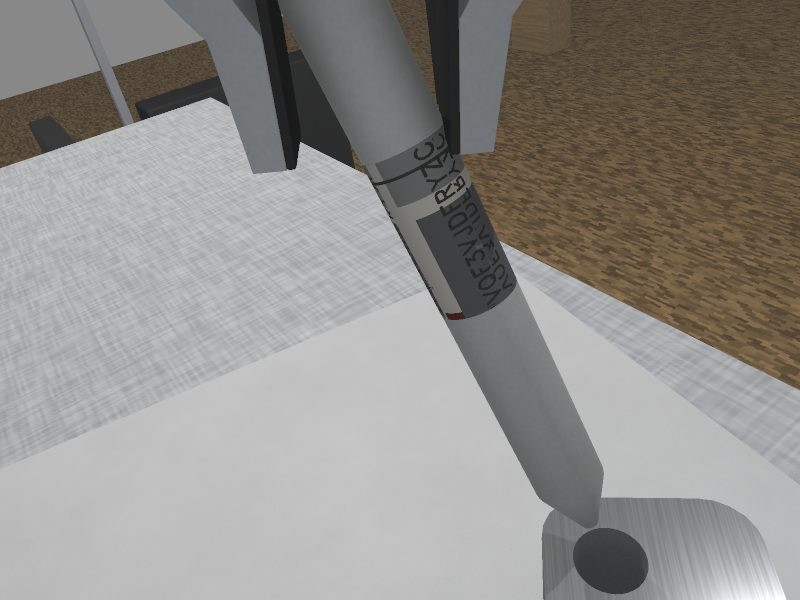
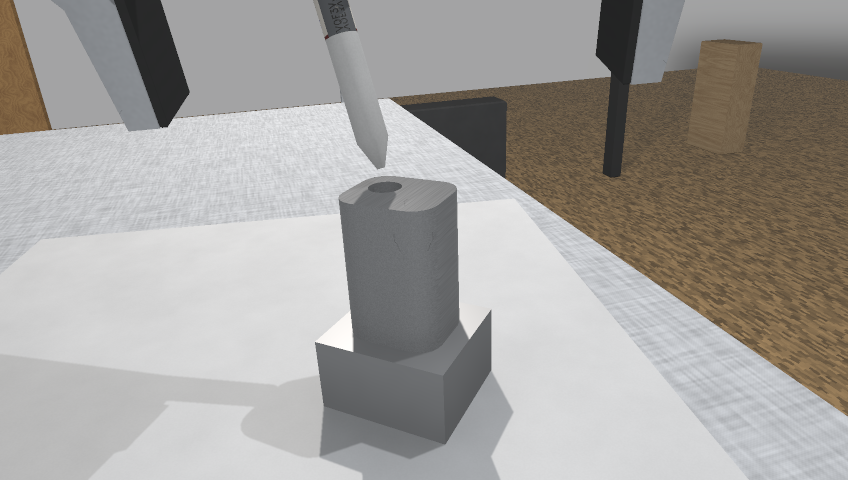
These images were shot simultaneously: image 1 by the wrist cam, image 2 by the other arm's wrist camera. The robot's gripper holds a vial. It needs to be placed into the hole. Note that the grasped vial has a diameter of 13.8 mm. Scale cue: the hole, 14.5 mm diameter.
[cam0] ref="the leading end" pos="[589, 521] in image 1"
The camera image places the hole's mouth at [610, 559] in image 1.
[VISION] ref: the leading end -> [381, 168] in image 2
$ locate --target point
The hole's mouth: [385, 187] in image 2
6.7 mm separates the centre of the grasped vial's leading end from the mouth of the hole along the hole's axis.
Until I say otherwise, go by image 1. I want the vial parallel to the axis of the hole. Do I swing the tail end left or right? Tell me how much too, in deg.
21 degrees right
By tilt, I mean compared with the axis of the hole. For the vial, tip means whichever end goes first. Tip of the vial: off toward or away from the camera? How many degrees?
Toward, 4°
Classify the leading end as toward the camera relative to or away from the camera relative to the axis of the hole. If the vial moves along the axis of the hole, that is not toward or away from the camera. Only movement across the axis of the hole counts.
Away
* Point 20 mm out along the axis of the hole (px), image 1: [615, 498]
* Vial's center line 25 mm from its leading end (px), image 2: [363, 110]
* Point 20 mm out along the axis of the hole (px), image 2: [381, 140]
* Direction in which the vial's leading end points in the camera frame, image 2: [0.28, 0.95, 0.13]
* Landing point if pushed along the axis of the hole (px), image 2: [382, 183]
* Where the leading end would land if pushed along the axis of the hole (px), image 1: [588, 540]
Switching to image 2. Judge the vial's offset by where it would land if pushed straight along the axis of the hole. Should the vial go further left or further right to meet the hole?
right
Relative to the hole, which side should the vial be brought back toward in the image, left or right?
Right
